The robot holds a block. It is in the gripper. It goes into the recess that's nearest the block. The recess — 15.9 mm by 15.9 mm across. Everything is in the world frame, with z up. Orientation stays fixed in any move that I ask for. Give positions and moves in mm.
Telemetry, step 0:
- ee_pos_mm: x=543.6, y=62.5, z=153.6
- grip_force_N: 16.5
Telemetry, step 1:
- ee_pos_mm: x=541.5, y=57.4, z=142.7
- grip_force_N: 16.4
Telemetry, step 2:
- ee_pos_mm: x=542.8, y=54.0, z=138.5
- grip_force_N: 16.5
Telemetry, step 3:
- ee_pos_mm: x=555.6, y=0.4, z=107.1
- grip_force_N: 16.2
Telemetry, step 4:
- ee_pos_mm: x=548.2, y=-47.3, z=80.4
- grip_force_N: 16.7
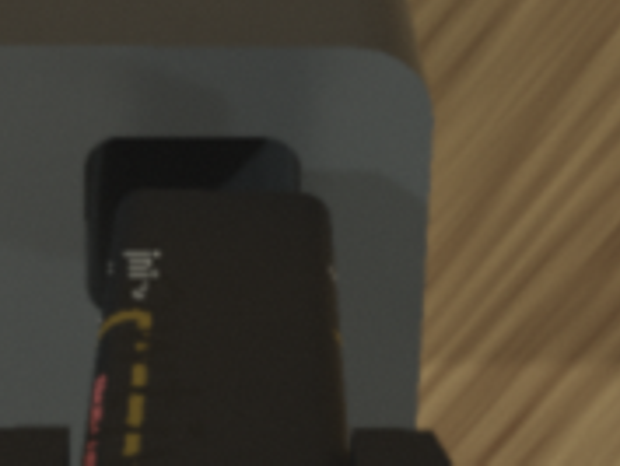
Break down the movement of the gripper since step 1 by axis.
x=6.7, y=-104.7, z=-62.3
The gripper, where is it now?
x=548.2, y=-47.3, z=80.4
